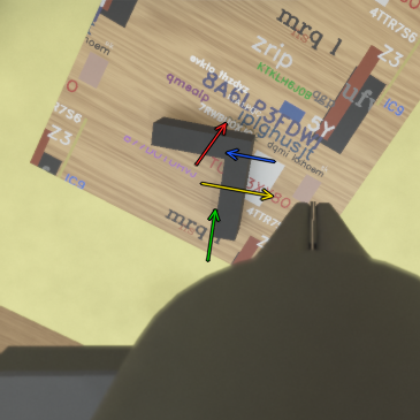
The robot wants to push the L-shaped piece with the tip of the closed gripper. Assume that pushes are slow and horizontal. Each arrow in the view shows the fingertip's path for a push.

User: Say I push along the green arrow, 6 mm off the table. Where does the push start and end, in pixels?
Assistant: From [207, 260] to [215, 210]

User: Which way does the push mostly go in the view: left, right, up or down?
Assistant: up

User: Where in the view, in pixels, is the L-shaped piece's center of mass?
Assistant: [218, 167]

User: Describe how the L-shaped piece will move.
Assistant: It slides along with almost no turn.
